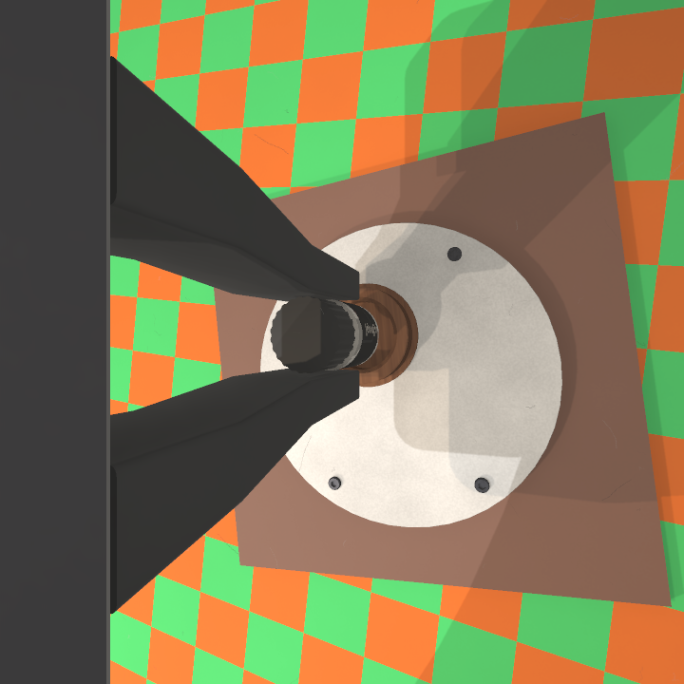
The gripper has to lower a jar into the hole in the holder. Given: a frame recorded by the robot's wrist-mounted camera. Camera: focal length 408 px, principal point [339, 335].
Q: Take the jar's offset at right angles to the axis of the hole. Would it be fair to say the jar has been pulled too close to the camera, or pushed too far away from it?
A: pushed
